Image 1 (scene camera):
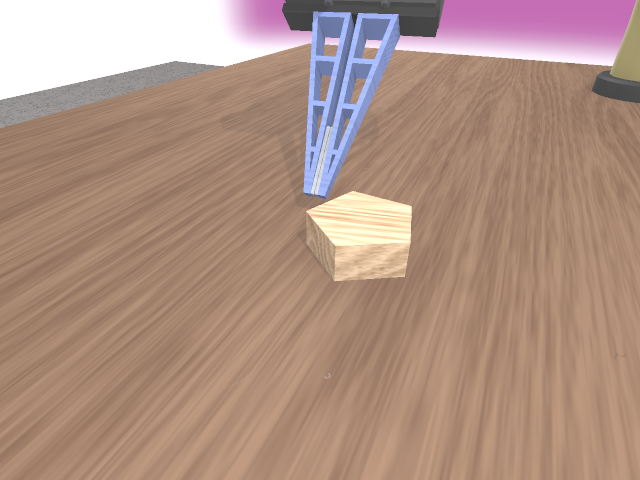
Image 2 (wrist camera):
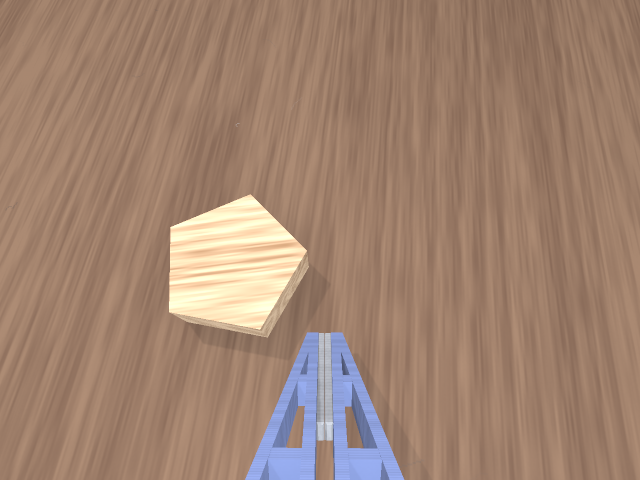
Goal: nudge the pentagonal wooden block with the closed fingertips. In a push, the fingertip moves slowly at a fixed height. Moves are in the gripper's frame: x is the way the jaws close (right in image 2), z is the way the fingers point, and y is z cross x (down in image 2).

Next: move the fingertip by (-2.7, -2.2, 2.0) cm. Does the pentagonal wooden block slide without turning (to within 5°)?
No.

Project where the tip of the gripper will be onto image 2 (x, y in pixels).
(255, 262)
